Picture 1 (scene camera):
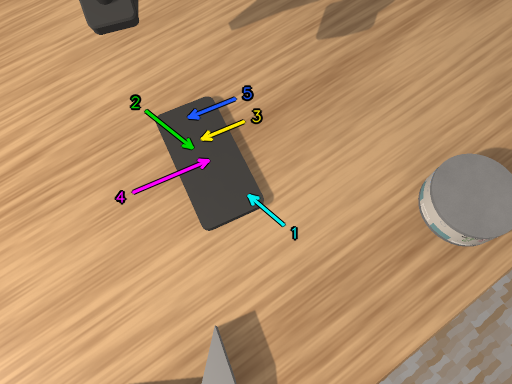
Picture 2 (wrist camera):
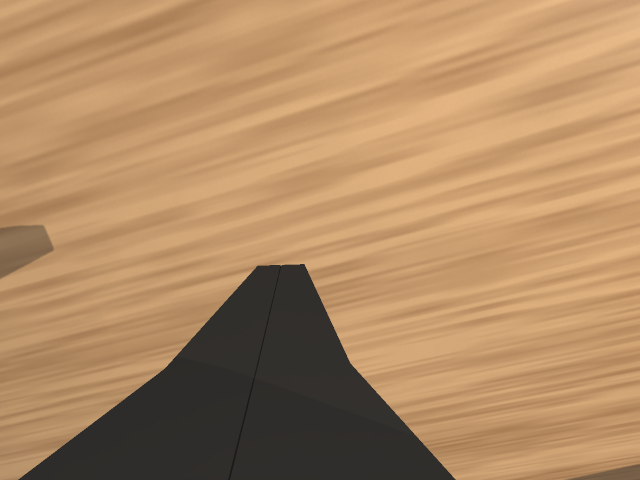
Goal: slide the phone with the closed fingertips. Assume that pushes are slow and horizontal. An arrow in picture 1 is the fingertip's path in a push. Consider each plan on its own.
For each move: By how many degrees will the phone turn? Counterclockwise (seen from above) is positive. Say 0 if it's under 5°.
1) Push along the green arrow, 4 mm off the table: 0
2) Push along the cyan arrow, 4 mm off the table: 0
